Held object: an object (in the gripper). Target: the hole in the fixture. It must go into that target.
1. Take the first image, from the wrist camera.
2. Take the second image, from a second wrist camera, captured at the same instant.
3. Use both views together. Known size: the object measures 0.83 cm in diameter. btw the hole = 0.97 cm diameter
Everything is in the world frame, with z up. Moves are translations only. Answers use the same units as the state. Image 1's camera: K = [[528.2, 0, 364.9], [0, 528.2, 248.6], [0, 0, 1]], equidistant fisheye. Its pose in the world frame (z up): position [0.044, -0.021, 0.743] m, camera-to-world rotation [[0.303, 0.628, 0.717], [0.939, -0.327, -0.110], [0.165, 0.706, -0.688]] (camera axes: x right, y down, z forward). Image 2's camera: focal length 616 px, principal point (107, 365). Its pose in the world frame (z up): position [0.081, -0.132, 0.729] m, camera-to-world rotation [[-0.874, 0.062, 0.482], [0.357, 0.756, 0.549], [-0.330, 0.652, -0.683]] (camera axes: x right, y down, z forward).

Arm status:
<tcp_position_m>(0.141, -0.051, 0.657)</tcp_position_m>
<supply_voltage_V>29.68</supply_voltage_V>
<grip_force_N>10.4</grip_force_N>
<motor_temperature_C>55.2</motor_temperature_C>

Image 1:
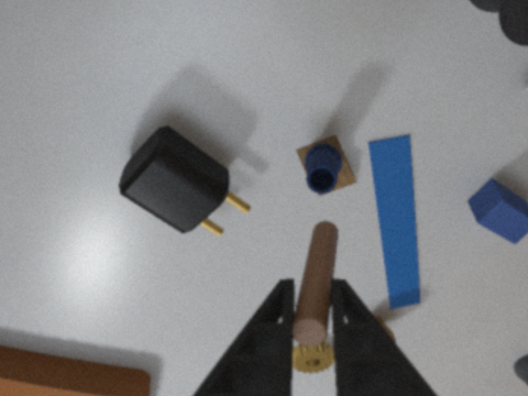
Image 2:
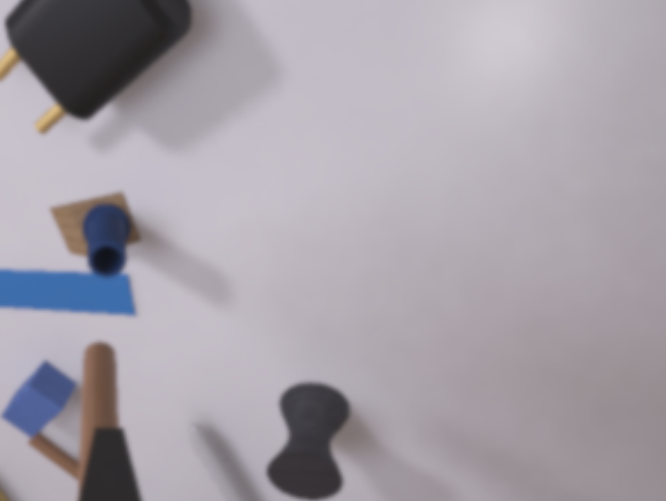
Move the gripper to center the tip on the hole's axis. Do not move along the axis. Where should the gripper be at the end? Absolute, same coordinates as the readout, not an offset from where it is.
(0.138, -0.053, 0.656)
